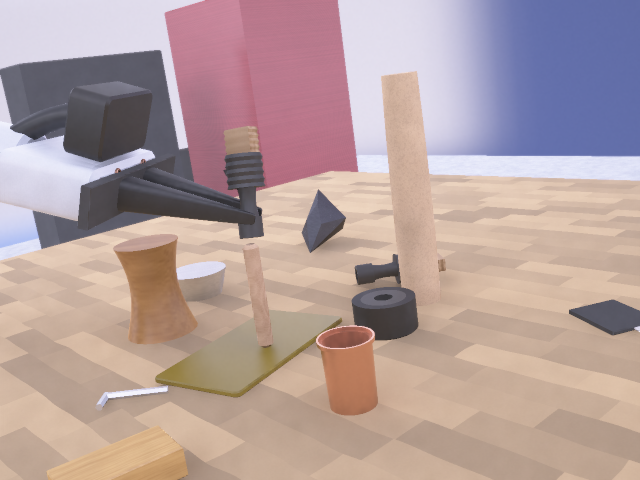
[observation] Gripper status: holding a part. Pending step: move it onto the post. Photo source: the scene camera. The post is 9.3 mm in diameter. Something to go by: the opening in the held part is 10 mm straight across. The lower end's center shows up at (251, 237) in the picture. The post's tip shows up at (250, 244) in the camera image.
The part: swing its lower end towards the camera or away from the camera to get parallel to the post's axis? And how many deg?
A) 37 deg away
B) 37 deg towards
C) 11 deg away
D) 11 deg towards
C
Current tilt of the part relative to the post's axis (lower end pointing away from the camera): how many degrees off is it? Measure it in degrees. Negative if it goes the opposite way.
-11
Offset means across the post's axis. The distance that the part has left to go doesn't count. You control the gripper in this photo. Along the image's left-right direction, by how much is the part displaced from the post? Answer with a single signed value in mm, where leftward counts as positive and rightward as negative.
-1.7 mm
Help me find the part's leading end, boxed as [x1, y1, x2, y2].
[239, 236, 264, 238]
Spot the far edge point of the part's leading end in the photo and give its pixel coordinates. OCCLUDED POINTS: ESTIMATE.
(251, 237)
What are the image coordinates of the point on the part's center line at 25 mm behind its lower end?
(247, 194)
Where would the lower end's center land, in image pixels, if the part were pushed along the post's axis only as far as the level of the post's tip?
(252, 241)
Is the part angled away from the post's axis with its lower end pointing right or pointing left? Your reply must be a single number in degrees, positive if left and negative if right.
+3
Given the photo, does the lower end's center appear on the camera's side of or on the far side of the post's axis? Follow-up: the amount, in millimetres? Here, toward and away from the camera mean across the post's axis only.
Can't tell exactly from this view: probably between 1.0 mm to the far side and 12.0 mm to the far side. A closer look or another angle would help.
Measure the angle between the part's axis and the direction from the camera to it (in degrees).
89
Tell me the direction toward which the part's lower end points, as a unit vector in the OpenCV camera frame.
[0.10, 0.99, 0.04]
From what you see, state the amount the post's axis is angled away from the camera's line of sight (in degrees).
77
